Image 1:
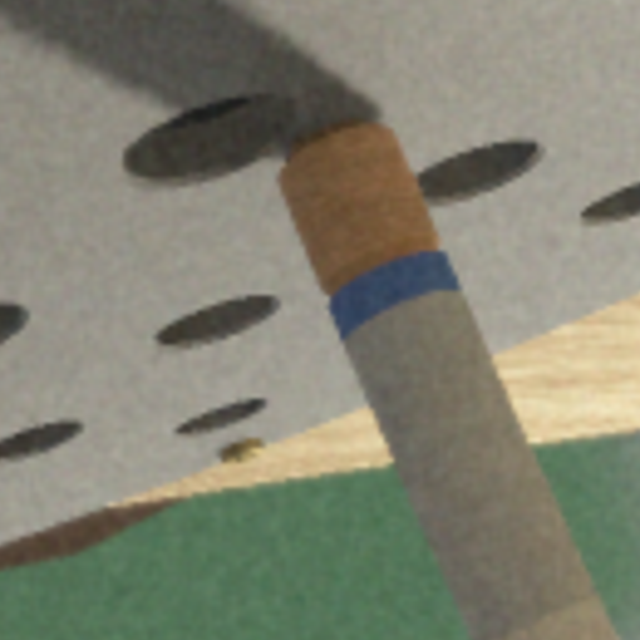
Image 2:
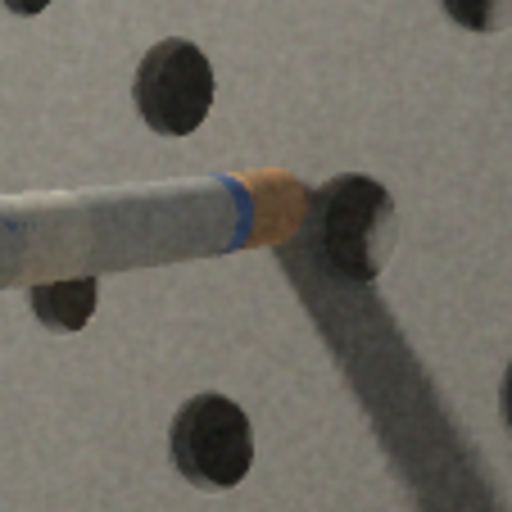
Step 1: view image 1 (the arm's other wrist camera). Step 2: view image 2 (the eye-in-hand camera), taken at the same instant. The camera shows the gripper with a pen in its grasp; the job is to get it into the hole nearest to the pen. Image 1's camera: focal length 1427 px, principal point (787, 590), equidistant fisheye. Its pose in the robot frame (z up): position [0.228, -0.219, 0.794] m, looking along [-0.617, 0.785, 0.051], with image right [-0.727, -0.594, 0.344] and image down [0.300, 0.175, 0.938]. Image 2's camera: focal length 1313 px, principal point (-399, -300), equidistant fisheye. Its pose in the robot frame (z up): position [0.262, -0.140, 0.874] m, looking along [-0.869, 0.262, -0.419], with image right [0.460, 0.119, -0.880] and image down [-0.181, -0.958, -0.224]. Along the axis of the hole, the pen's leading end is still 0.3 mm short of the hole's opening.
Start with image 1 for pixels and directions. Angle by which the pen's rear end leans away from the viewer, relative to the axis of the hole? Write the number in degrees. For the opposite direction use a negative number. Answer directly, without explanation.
-2
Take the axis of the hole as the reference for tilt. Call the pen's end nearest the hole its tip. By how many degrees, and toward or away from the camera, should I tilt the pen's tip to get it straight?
2 degrees, toward the camera.
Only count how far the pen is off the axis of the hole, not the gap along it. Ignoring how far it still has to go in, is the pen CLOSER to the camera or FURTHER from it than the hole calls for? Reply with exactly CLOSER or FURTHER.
FURTHER
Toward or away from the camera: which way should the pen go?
Toward the camera
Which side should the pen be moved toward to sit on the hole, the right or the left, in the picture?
left
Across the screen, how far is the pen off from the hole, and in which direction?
6.3 mm to the right
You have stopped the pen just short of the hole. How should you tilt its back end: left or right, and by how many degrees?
Left, 4°
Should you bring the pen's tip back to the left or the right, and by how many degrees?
The right, 4°
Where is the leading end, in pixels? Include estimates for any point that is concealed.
(330, 142)
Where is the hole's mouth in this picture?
(211, 144)
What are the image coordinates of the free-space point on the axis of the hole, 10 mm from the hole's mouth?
(264, 315)
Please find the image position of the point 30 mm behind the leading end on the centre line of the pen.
(540, 629)
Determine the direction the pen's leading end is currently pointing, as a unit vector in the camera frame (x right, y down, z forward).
[-0.41, -0.91, -0.04]
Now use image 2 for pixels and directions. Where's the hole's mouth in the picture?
(349, 231)
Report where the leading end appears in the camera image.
(280, 204)
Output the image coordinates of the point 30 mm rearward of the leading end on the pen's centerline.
(55, 236)
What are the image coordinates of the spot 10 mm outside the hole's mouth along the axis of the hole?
(292, 238)
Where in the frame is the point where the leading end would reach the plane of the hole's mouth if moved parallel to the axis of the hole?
(282, 204)
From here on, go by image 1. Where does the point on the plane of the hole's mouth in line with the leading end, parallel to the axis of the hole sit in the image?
(328, 137)
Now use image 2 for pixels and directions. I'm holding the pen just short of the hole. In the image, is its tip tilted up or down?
Up
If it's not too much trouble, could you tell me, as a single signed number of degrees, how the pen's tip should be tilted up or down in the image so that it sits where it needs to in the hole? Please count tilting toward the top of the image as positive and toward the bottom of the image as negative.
-3°
